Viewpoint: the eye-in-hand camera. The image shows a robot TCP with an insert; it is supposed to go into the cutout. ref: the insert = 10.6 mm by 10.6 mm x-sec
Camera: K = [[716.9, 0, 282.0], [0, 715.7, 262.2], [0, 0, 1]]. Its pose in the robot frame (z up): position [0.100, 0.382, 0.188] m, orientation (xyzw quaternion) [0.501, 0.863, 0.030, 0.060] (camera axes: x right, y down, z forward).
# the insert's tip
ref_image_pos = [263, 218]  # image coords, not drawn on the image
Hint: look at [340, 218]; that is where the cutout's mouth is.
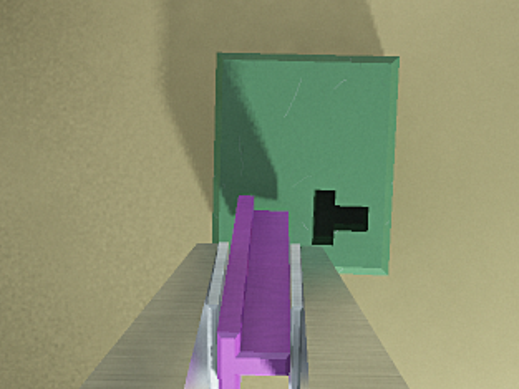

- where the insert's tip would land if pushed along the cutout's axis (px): [265, 217]
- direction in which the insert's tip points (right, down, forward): [0.00, -0.44, 0.90]
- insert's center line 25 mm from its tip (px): [260, 270]
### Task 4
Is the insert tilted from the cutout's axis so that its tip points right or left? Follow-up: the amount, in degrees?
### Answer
3.9° left
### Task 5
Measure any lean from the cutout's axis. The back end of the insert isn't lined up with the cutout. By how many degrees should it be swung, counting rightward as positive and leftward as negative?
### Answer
-3.9°
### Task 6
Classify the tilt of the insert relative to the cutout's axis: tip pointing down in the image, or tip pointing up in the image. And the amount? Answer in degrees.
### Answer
19.9° up
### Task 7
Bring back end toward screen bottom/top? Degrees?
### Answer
Toward screen top, 19.9°
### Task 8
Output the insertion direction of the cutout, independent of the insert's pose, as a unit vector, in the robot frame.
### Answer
[0.00, 0.00, -1.00]
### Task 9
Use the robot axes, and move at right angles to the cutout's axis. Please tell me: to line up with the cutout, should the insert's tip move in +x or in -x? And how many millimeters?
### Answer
7.9 mm -x
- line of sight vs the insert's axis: 22.8°
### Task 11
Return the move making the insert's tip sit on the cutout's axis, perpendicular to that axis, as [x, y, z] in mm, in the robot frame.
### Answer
[-7.9, 14.4, 0.0]
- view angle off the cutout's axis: 2.9°
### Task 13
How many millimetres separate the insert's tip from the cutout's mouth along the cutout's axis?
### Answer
Hard to tell when looking along the axis: roughly 0 to 11 mm. A look from the side would help.
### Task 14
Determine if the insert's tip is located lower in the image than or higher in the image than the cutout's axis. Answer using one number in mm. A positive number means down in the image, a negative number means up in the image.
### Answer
-0.2
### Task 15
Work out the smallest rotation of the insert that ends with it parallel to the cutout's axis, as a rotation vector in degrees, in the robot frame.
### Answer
[13, -15, 0]
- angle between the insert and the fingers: 0.0°
